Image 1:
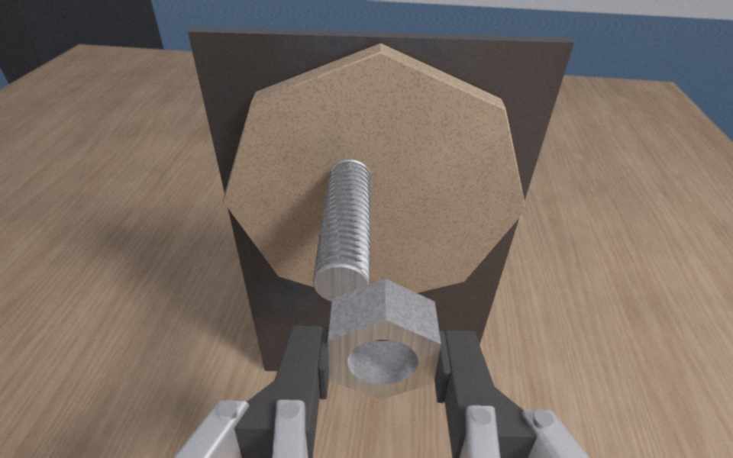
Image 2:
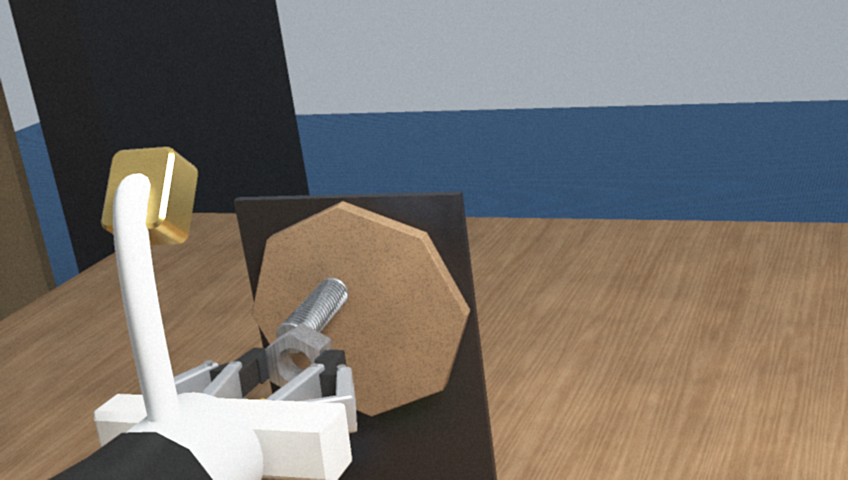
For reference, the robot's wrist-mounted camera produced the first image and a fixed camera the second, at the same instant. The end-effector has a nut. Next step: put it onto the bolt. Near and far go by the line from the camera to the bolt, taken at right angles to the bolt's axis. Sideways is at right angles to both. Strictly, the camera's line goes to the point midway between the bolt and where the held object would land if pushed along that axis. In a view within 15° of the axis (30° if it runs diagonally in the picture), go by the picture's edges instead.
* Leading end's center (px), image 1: (382, 319)
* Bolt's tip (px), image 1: (341, 285)
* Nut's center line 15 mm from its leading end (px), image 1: (382, 357)
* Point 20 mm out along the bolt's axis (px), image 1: (337, 334)
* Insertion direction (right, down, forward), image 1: [0.02, -0.65, 0.76]
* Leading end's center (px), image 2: (306, 353)
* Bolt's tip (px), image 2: (291, 338)
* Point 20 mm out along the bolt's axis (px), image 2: (276, 355)
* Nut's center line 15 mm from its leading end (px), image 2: (295, 364)
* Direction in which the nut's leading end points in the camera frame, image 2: [0.30, -0.30, 0.91]
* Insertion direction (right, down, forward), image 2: [0.29, -0.37, 0.88]
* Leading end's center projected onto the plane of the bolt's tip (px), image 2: (314, 344)
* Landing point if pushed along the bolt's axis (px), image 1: (381, 293)
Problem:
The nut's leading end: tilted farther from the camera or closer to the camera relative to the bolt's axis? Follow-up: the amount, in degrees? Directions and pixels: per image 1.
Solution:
Farther, 5°
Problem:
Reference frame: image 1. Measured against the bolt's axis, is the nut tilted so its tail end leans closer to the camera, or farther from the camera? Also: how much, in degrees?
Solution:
Closer, 5°
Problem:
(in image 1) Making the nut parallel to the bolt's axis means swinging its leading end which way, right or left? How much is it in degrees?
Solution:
0°
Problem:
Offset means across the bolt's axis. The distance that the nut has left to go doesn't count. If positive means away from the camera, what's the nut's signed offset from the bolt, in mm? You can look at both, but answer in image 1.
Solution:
+3.1 mm
